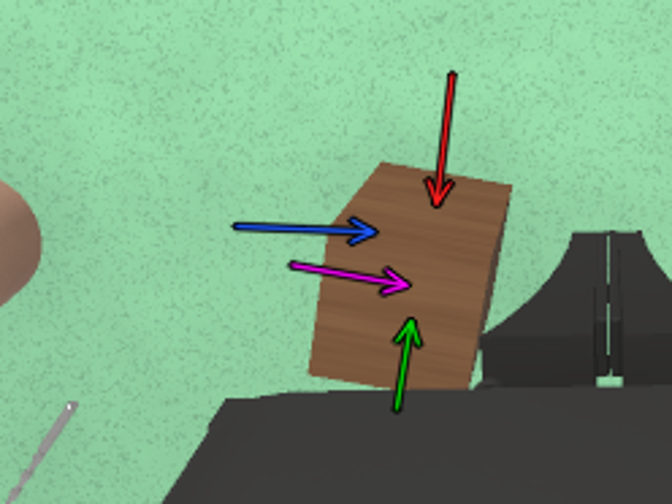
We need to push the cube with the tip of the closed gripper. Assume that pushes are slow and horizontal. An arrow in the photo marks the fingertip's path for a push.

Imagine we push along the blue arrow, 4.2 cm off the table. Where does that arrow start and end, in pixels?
From (236, 226) to (373, 232)

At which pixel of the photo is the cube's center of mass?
(419, 271)

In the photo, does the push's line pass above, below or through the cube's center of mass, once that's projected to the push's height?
Above it

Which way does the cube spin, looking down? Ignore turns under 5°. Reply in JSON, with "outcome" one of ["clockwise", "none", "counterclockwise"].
{"outcome": "clockwise"}
